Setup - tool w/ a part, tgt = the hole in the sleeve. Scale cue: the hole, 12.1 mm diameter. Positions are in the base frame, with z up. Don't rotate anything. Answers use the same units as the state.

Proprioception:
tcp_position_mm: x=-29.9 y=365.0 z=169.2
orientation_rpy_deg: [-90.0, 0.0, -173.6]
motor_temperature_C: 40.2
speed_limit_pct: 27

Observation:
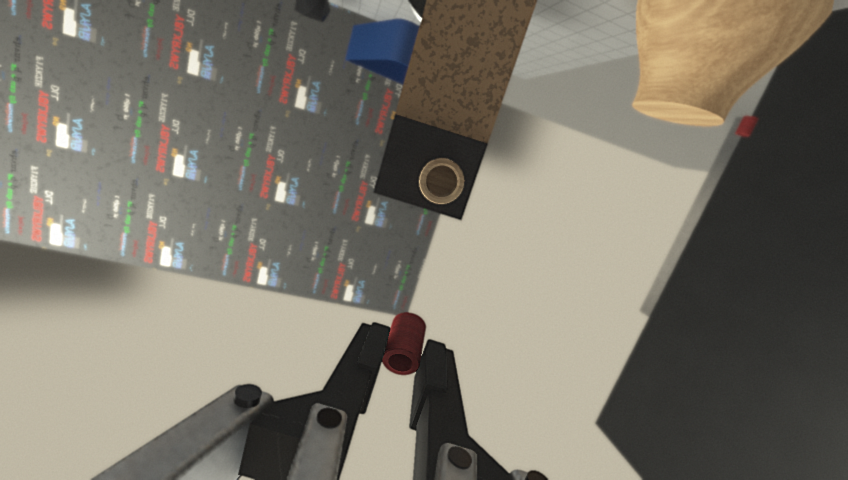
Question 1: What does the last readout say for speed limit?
27%
